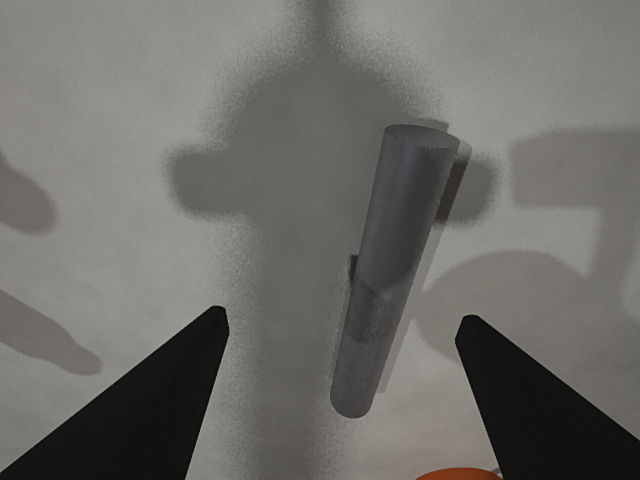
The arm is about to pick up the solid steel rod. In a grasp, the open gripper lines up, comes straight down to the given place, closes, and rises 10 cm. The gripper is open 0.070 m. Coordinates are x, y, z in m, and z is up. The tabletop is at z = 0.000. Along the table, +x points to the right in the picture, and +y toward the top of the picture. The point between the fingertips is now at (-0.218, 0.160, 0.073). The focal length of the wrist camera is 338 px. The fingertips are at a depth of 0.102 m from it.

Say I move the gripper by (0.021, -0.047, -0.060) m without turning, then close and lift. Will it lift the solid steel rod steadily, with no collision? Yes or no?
Yes

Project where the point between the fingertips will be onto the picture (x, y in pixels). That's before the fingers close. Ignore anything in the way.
(376, 299)

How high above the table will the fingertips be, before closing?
0.013 m

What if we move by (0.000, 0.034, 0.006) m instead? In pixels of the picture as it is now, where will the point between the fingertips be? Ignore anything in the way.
(349, 242)

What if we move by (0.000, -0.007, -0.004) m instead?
(341, 330)

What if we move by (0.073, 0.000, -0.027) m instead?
(539, 271)

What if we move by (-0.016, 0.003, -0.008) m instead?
(291, 297)
